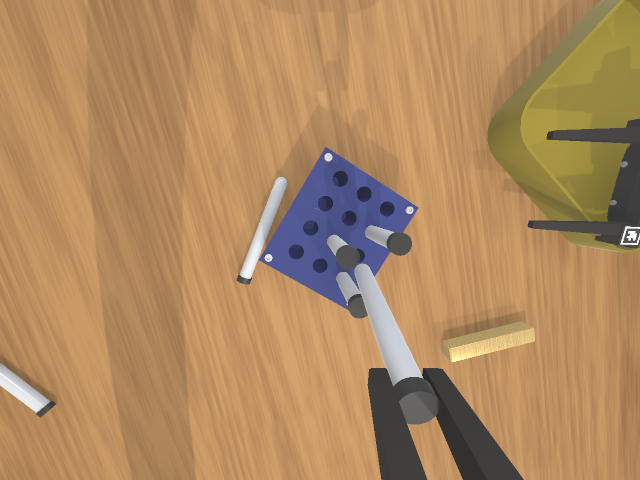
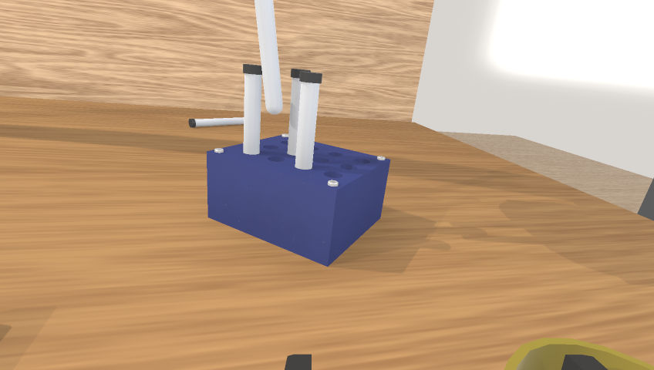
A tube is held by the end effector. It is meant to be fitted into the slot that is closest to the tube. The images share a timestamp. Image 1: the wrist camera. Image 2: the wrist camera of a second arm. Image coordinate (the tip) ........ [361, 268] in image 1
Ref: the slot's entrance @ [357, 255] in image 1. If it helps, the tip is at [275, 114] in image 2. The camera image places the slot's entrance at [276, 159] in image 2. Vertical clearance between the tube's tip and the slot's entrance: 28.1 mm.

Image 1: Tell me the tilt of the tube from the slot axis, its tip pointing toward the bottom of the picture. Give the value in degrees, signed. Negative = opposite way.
-9
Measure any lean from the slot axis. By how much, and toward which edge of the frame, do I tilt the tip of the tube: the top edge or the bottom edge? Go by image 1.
9° toward the bottom edge
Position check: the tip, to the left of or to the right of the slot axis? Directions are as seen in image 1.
left
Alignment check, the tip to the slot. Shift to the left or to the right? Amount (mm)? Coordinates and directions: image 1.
right, 4.0 mm
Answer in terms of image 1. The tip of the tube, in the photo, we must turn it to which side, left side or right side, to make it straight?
left
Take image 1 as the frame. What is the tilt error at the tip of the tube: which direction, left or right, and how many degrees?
Right, 4°
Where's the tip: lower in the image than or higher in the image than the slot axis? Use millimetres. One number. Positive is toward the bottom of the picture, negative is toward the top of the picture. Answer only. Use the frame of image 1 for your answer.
2.6
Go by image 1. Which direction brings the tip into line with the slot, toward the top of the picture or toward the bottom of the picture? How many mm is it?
up, 2.6 mm
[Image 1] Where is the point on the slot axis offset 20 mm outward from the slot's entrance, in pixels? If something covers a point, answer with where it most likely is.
[364, 261]
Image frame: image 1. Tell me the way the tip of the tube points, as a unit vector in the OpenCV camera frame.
[-0.01, -0.30, 0.95]
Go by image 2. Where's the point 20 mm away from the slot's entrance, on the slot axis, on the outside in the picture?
[278, 128]
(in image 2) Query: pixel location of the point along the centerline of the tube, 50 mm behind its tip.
[266, 28]
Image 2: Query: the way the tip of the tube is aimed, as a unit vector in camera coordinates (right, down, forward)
[0.06, 0.96, 0.28]
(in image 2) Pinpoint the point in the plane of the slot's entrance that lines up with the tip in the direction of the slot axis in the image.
[273, 157]
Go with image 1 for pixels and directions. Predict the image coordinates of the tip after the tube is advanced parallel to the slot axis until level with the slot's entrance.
[352, 259]
